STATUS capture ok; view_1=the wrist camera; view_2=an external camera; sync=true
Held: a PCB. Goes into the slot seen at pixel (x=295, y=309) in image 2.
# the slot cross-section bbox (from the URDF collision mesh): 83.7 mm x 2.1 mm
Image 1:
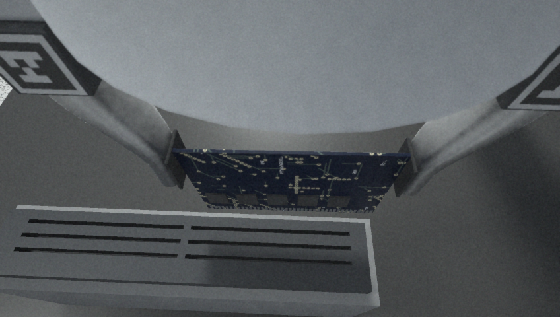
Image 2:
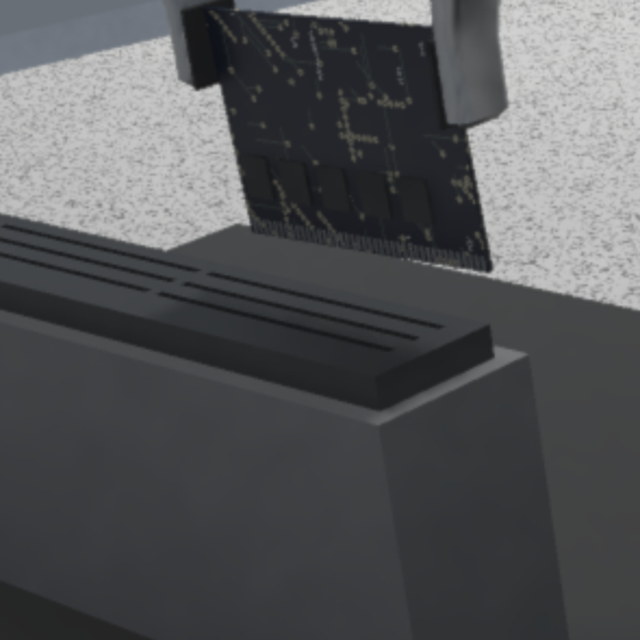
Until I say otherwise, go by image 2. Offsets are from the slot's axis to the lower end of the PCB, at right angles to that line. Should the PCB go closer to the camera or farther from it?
Closer

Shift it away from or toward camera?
Toward

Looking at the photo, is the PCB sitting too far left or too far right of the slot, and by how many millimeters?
Too far right, 18.3 mm

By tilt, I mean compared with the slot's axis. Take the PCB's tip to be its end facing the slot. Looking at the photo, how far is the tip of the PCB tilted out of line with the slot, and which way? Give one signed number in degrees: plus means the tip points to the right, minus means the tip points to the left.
2°

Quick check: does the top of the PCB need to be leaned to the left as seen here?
No.

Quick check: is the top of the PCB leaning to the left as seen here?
Yes.
